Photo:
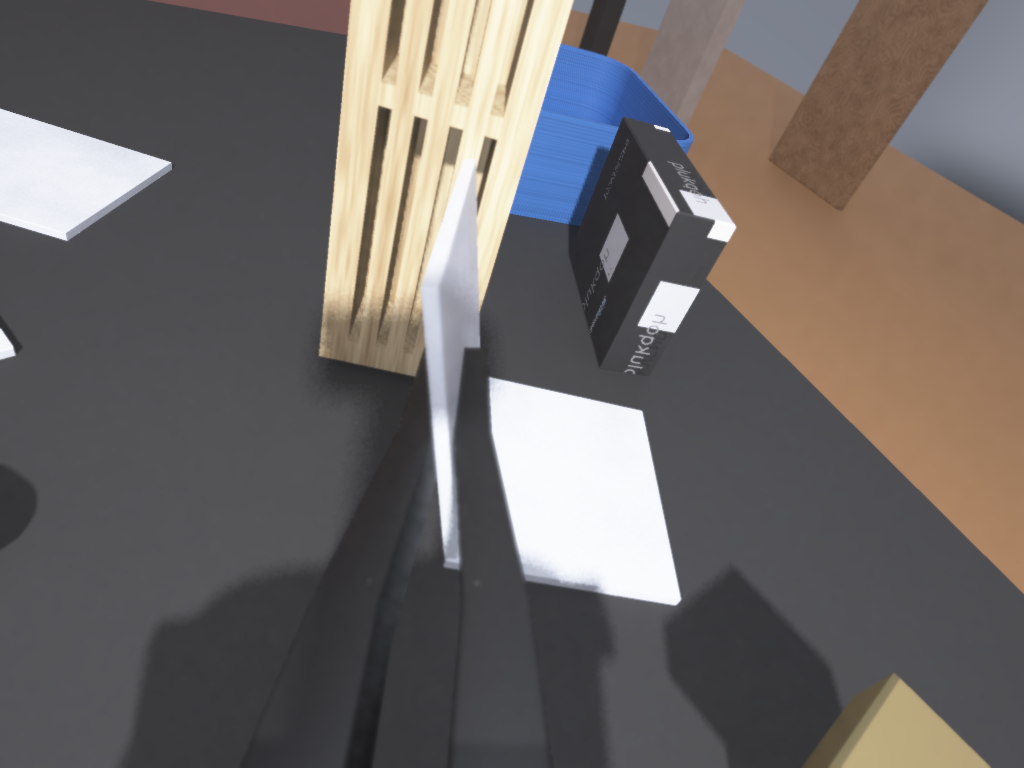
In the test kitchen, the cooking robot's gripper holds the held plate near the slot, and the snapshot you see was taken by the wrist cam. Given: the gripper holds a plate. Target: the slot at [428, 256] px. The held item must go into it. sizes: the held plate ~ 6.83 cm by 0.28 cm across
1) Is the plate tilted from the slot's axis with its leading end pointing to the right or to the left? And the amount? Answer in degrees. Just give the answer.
3 deg right

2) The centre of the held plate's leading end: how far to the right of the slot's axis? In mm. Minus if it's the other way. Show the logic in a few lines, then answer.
Leading end at (473, 288), slot at (428, 256)
Gap along the axis ≈ 2.5 mm
Pushed straight in, it lands at (474, 283)
Its miss has a component of 49.1 px to the right
Scale that way ≈ 3.78 px/mm
Offset = 49.1 / 3.78 = 13.0 mm
Answer: 13.0

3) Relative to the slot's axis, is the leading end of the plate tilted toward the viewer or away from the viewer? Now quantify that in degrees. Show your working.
Leading end at (473, 288)
50 mm back along its center line: (449, 409)
If it were straight, that would be at (458, 422)
The difference has a component of 10.5 px toward the viewer
At about 3.44 px/mm, that's 10.5 / 3.44 = 3.1 mm
Its rear end leans asin(3.1 / 50) = 4° that way, so its leading end points away from the viewer
Answer: 4 deg away

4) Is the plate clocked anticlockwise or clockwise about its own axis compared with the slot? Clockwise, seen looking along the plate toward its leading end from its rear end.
Anticlockwise

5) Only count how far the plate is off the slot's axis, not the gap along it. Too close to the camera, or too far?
Too far.

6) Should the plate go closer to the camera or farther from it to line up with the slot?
Closer
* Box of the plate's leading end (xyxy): [463, 159, 480, 387]
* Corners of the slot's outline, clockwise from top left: (449, 125), (463, 129), (412, 354), (402, 352)
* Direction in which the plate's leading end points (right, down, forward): [0.05, -0.61, 0.79]
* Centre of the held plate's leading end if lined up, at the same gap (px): (427, 261)
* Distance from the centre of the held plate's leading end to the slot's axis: 14.1 mm
